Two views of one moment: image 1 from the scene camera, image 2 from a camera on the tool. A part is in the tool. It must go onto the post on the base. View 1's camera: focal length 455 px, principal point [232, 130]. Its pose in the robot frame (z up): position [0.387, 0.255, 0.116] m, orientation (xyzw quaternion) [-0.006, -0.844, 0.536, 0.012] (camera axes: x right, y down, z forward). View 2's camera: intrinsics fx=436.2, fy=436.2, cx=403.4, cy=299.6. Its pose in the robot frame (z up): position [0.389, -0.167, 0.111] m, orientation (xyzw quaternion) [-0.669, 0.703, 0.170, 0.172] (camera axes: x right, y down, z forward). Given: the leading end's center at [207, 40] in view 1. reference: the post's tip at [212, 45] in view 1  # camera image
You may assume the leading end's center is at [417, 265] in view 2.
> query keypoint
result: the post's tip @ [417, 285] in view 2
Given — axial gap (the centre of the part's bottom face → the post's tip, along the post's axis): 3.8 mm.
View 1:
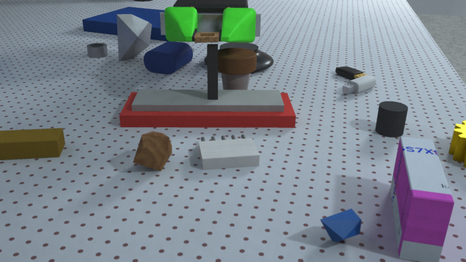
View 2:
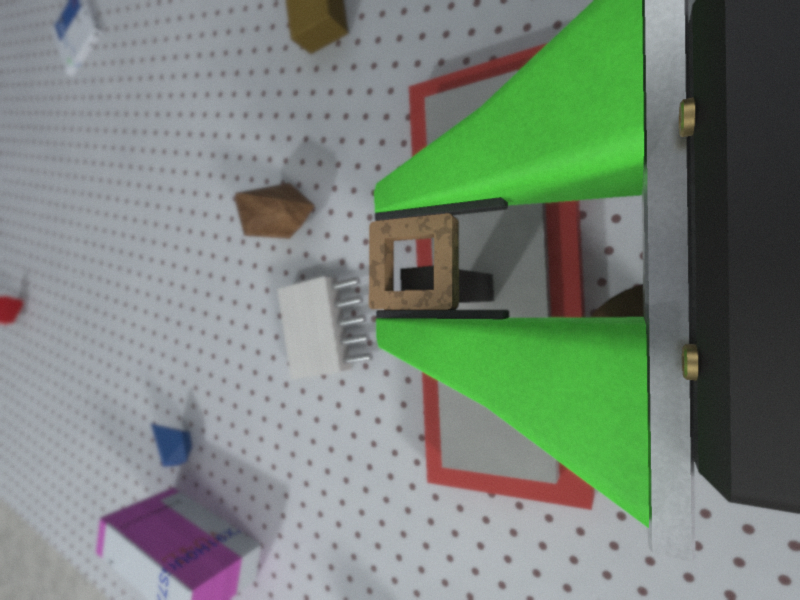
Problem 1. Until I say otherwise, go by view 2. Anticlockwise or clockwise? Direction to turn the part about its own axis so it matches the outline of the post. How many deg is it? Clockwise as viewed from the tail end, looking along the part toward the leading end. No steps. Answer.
anticlockwise, 2.0°
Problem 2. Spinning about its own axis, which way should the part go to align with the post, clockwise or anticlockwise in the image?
It should go anticlockwise.
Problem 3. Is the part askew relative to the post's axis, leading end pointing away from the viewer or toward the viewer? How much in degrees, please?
away, 1.3°
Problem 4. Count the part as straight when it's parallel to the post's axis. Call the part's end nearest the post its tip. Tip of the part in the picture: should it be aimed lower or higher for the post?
higher
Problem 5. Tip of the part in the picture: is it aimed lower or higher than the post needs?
lower
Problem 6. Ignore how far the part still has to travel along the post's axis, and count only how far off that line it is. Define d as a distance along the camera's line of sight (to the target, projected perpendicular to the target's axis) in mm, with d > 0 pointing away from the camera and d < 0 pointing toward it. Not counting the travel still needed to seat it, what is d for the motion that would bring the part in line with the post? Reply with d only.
1
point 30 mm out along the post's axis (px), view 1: [212, 8]
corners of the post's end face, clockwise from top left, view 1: [207, 43], [217, 43], [217, 46], [207, 46]
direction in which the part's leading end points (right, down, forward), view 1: [0.03, 0.92, 0.40]
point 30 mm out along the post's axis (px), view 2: [341, 282]
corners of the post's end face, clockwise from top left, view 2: [399, 268], [433, 265], [435, 304], [401, 305]
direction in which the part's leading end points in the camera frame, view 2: [0.45, 0.03, 0.89]
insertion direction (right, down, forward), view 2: [0.47, -0.01, 0.88]
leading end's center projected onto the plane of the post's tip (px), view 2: [424, 266]
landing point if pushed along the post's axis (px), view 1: [207, 44]
